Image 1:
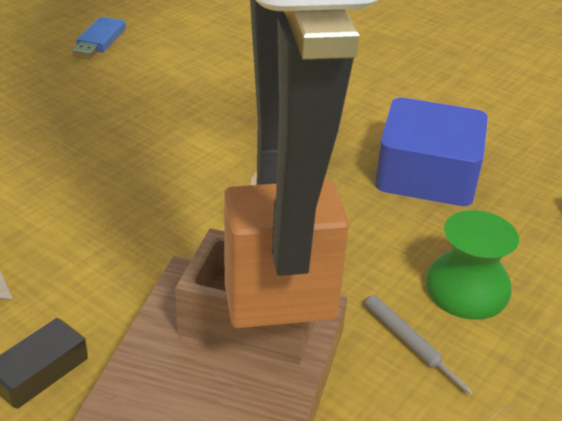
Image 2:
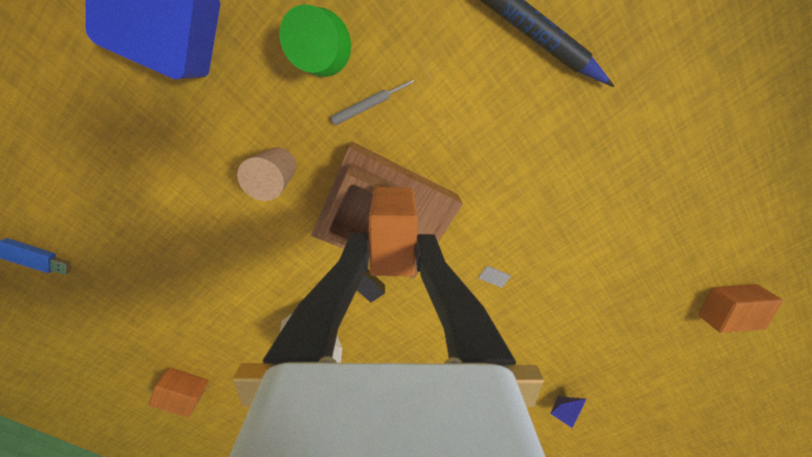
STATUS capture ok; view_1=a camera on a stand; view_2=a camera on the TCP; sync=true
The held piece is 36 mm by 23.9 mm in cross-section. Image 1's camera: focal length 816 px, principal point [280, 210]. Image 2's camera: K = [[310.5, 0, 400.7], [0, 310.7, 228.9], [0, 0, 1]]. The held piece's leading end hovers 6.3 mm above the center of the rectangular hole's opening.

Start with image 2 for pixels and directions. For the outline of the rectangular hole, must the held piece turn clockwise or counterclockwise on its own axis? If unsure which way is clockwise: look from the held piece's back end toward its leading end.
Clockwise

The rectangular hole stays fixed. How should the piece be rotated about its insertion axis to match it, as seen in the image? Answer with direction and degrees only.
clockwise 26 degrees

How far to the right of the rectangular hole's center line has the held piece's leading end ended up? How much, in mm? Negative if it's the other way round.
22.4

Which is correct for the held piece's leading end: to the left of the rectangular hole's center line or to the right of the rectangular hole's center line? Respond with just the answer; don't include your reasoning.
Right

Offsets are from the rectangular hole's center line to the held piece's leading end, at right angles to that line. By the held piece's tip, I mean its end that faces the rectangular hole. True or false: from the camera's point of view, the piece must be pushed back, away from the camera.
True

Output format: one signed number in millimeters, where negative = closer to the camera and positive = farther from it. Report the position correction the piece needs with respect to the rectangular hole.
8.9
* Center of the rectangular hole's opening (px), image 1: [253, 269]
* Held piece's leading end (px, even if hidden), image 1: [280, 300]
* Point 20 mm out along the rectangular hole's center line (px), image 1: [255, 227]
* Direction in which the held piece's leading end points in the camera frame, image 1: [-0.04, 0.78, 0.62]
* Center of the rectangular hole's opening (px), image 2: [357, 217]
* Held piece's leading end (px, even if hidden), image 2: [393, 213]
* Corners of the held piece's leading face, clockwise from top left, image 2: [375, 188], [411, 188], [409, 237], [376, 237]
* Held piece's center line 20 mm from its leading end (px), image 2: [393, 228]
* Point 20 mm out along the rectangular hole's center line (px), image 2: [353, 231]
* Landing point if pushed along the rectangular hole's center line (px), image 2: [393, 209]
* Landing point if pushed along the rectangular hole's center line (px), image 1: [279, 313]

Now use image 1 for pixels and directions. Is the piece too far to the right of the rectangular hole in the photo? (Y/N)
Y

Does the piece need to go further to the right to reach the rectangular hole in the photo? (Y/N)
N
